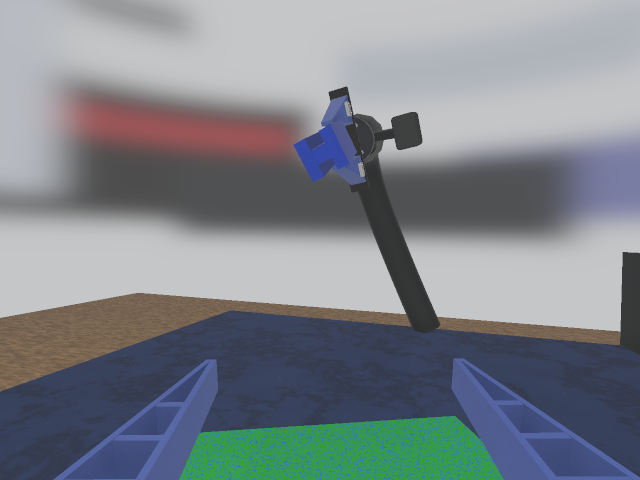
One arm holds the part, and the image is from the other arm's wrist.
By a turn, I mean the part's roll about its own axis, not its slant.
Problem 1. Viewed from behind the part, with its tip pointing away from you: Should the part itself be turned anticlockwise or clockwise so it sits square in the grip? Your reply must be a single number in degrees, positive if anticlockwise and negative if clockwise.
13
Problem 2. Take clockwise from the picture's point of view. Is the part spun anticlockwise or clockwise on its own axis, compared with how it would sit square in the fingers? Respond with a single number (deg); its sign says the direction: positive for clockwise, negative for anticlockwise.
-13
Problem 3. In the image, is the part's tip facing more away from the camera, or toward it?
Toward
